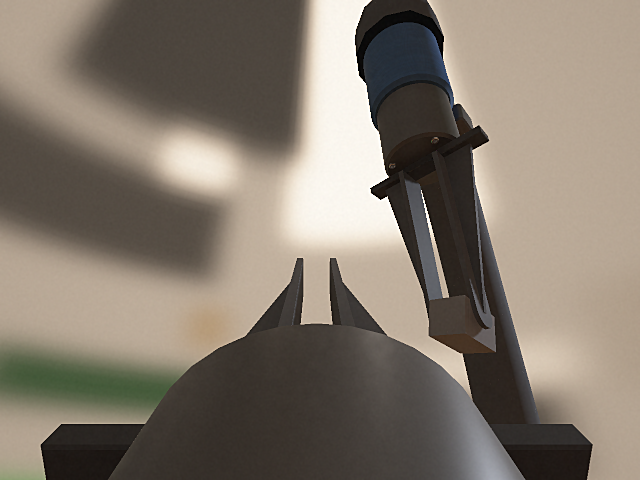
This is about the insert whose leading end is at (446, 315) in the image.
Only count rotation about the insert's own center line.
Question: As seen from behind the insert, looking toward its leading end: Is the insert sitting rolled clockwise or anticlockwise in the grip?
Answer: anticlockwise
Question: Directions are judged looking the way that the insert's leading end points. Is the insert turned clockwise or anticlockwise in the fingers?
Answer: anticlockwise
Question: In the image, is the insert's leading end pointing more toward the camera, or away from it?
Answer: toward
